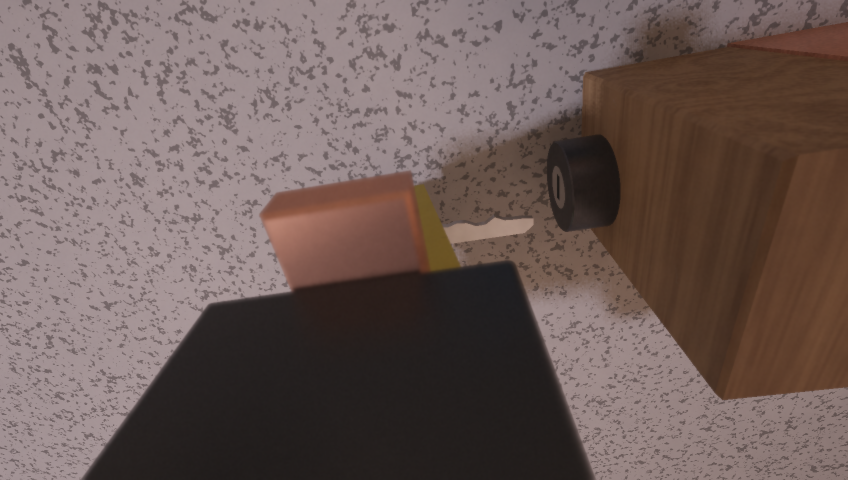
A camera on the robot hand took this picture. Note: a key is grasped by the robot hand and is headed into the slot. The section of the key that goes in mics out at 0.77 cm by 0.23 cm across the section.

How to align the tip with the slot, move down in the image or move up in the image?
Up

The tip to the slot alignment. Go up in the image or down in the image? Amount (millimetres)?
9.3 mm up

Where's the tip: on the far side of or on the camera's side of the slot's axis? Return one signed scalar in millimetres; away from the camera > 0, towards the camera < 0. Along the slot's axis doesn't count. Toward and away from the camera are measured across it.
5.1
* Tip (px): (532, 220)
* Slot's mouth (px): (558, 187)
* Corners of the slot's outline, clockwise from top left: (557, 173), (559, 176), (559, 201), (557, 197)
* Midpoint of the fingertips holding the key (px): (424, 229)
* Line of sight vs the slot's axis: 75.5°
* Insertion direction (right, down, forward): [0.99, -0.14, -0.09]
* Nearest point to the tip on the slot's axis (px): (531, 191)
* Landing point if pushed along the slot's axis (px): (558, 216)
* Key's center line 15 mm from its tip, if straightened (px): (487, 226)
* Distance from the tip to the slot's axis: 10.6 mm
